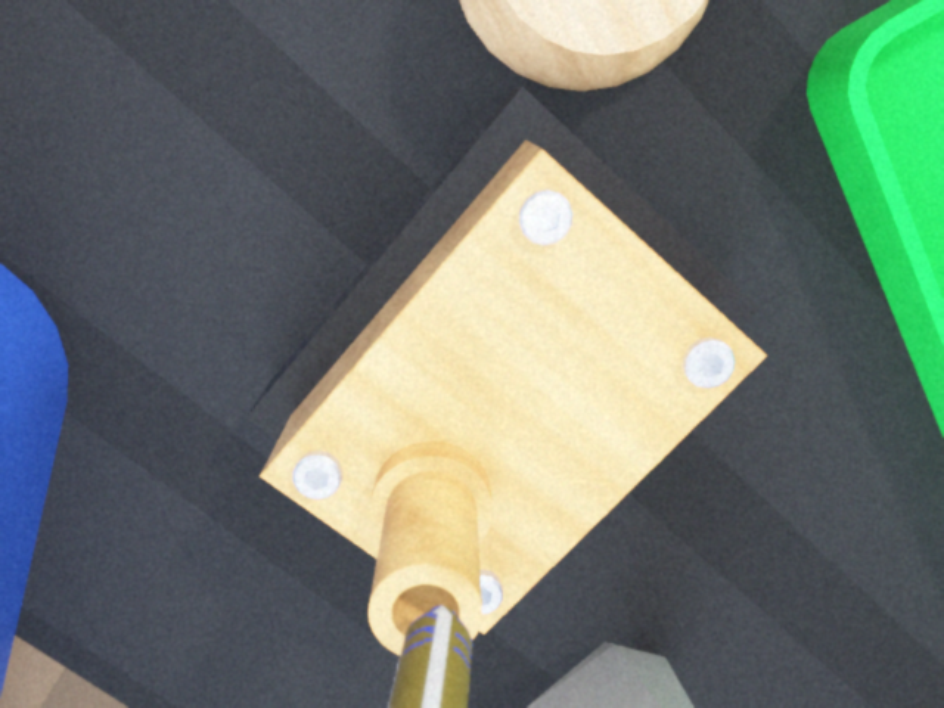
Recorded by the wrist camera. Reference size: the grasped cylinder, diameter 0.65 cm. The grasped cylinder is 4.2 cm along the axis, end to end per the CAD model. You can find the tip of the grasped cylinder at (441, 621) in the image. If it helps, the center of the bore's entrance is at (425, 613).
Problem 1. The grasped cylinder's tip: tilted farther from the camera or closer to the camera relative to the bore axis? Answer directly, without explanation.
Farther

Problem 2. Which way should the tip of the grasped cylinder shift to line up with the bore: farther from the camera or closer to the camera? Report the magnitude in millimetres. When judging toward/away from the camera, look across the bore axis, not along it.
0.8 mm farther

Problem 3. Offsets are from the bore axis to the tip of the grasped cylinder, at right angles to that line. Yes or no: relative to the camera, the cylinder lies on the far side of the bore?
No

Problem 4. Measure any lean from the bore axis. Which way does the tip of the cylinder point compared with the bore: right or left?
Right

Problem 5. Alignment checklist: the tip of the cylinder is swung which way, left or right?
right
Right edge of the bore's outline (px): (460, 614)
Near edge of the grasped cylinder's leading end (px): (442, 605)
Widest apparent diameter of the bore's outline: 69 px
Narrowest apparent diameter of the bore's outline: 58 px
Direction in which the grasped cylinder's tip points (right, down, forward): [0.04, -0.20, 0.98]
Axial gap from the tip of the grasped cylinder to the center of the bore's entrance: 2.2 mm
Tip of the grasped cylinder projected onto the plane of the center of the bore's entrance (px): (442, 607)
